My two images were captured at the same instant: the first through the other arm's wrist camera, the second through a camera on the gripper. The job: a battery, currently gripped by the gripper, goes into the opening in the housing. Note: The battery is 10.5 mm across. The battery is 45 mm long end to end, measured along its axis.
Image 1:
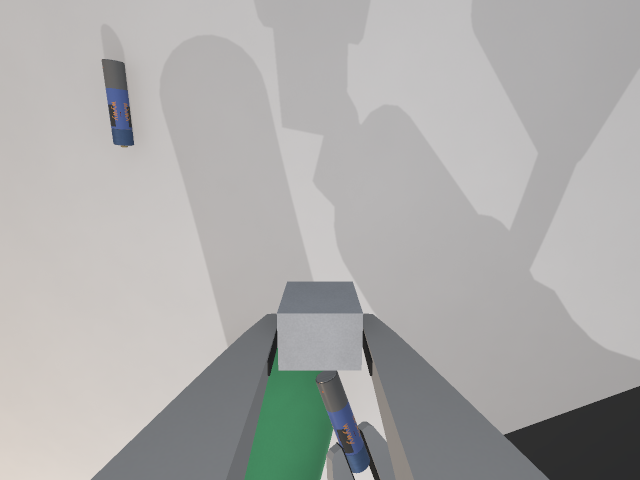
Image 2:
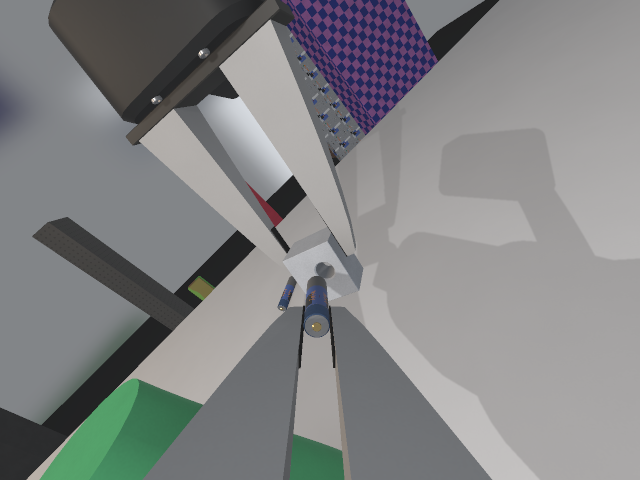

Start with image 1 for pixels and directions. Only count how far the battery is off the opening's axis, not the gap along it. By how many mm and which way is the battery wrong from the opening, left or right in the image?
2 mm left

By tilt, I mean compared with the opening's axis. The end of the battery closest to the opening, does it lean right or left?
It leans left.

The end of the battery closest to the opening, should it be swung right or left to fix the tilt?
It should be swung right.

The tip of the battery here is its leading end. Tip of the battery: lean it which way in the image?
Right

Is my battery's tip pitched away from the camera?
Yes.

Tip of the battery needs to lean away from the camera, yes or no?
No

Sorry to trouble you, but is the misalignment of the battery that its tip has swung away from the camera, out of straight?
Yes
